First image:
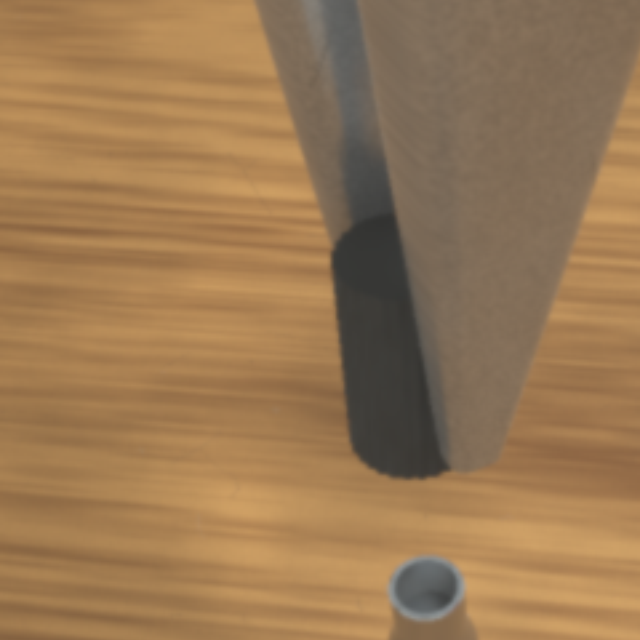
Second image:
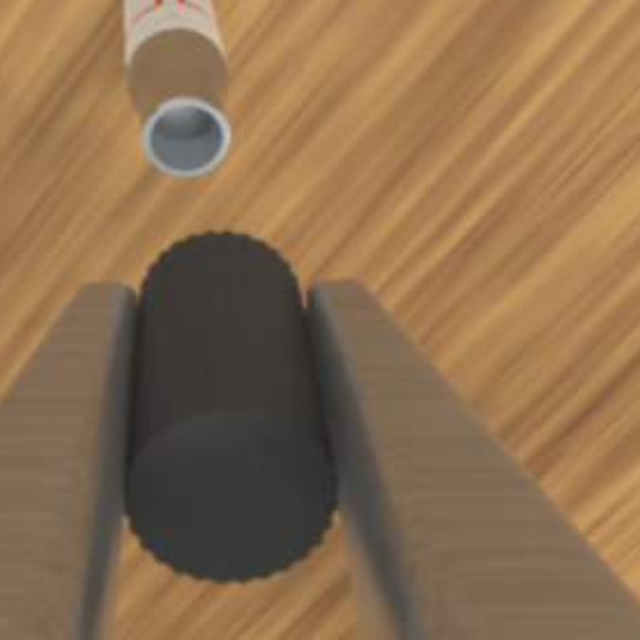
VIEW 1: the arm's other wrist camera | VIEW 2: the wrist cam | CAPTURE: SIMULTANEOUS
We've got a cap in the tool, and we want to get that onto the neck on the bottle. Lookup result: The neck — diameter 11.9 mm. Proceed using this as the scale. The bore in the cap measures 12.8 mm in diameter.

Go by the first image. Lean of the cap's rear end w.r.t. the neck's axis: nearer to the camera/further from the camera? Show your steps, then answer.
If it were straight, the cap would be seen about 40° from end-on
It's seen about 45° from end-on
Its rear end leans 45 - 40 = 5° further from the camera, so its leading end points nearer to the camera
Answer: further
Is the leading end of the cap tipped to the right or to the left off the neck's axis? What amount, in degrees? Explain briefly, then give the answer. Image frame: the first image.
Leading end at (413, 433)
20 mm back along its center line: (407, 312)
If it were straight, that would be at (400, 323)
The difference has a component of 7.8 px to the right
At about 8.6 px/mm, that's 7.8 / 8.6 = 0.9 mm
Its rear end leans asin(0.9 / 20) = 3° that way, so its leading end points to the left
Answer: 3 degrees left
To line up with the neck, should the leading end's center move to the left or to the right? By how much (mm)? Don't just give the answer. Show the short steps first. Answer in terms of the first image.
Leading end at (413, 433), neck at (426, 586)
Gap along the axis ≈ 37.6 mm
Pushed straight on, it lands at (431, 589)
Its miss has a component of 4.6 px to the right
Scale that way ≈ 6.49 px/mm
Offset = 4.6 / 6.49 = 0.7 mm
Answer: 0.7 mm left
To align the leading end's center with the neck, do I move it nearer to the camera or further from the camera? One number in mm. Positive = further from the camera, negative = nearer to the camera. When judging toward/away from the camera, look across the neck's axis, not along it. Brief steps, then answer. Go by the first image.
The first image: leading end at (413, 433), neck at (426, 586)
The second image: leading end at (219, 302), neck at (186, 138)
Let g be the gap along the axis, d the offset away from the first image's camera, and s the offset to the right in the first image
s ≈ 0.7 mm
In the first image it looks 19.8 mm out along the axis: 0.54 g + 0.84 d = 19.8
In the second image it looks 16.9 mm out along the axis: 0.45 g - 0.42 d - 0.78 s = 16.9
Solving: g = 38.0 mm, d = -0.8 mm
Answer: 0.8
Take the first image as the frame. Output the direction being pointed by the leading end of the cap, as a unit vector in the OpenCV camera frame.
[0.01, 0.66, 0.75]
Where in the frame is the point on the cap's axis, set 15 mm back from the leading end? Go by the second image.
(224, 393)
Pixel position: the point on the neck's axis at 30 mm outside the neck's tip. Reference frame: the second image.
(204, 264)
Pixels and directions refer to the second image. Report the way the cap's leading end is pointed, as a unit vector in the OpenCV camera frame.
[0.00, -0.34, 0.94]
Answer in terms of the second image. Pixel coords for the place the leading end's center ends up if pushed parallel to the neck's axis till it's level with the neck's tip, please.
(193, 136)
